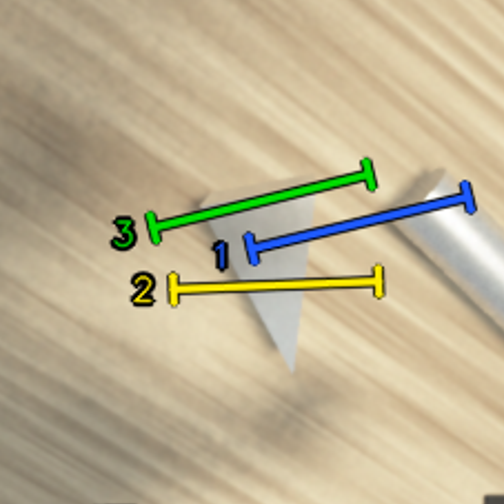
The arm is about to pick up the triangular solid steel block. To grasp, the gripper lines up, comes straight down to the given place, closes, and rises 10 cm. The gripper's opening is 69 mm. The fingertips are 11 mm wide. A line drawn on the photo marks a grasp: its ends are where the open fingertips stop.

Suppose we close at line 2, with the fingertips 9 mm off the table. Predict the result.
It's held firmly, and lifts cleanly.
